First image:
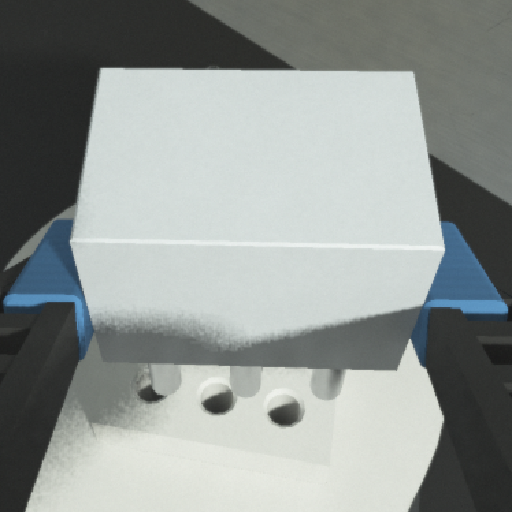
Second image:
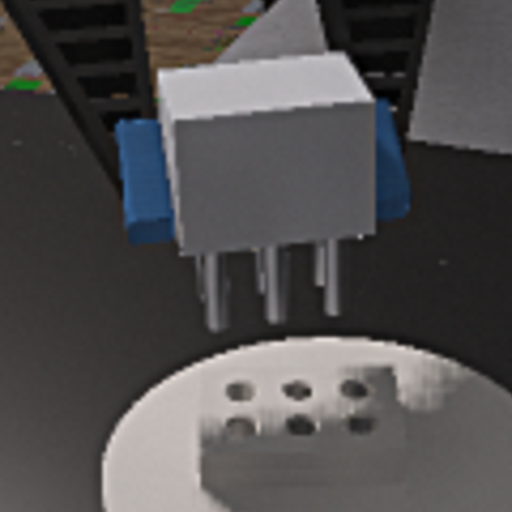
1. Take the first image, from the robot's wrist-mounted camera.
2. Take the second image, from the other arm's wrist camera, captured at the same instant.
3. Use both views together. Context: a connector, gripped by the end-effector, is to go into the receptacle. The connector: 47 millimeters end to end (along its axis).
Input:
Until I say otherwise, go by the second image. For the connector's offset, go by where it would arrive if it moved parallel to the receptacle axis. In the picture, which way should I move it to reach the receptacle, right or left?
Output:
right

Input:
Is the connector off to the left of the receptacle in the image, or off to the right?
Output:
It's off to the left.

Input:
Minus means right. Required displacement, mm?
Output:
-5.6 mm

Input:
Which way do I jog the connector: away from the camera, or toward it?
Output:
toward

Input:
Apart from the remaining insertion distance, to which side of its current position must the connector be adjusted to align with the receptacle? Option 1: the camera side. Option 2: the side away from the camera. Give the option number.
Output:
1

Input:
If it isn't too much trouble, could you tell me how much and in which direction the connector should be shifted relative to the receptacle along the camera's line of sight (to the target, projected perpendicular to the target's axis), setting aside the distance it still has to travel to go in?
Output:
6.7 mm toward the camera

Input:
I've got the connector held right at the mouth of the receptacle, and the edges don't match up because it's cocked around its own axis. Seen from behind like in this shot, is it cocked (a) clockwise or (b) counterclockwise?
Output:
b

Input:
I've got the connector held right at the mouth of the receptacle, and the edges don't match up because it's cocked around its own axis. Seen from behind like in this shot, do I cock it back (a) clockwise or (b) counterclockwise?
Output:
a

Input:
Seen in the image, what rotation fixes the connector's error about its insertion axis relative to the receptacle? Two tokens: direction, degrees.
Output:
clockwise 9

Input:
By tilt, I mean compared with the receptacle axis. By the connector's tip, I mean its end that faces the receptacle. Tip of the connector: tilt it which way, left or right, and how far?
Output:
2° to the left

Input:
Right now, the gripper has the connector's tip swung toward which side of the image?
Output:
Right
